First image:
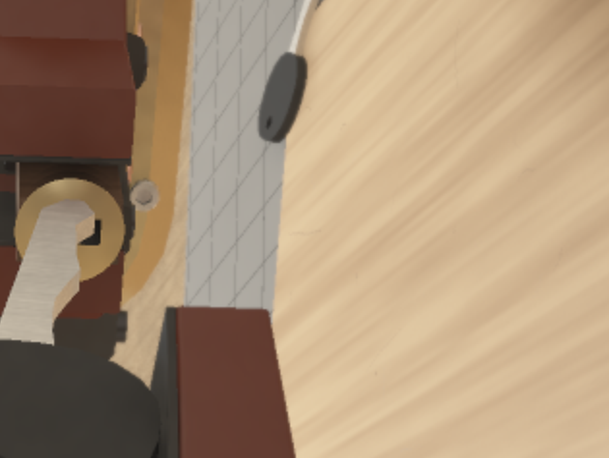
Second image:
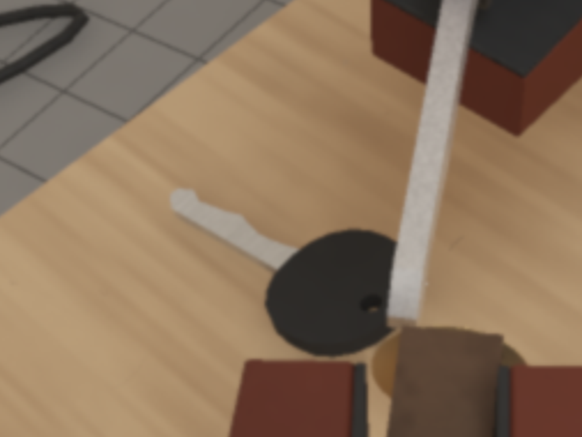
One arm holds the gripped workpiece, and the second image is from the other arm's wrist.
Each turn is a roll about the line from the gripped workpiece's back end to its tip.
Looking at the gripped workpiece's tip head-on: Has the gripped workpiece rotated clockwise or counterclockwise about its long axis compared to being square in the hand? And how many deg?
1° clockwise
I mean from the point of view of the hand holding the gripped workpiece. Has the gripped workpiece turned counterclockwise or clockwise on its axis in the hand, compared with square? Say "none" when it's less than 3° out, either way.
none
